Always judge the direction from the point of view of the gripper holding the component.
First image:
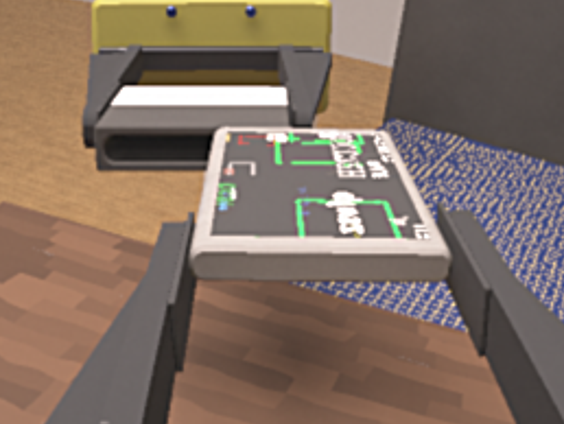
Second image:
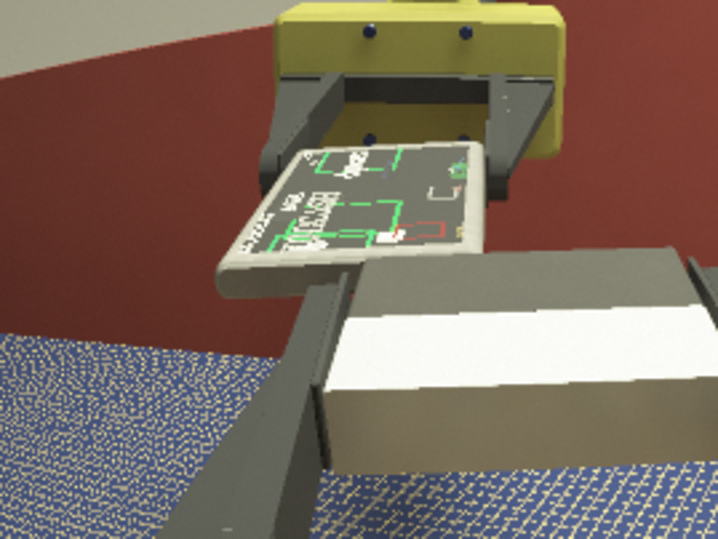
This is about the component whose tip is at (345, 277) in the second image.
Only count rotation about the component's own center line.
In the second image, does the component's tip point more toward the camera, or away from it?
toward
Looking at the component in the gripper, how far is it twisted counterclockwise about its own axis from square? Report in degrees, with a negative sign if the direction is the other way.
-4
